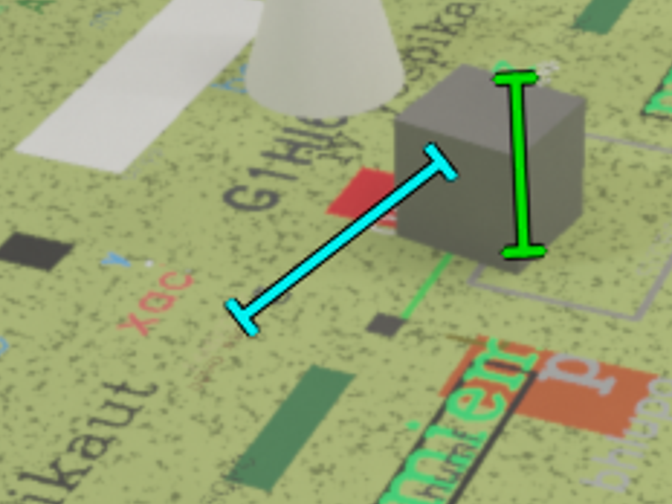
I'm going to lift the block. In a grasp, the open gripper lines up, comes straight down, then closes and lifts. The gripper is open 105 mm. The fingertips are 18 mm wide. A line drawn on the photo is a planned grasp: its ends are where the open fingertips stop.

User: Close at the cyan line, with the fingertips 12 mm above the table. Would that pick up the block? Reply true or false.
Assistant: false
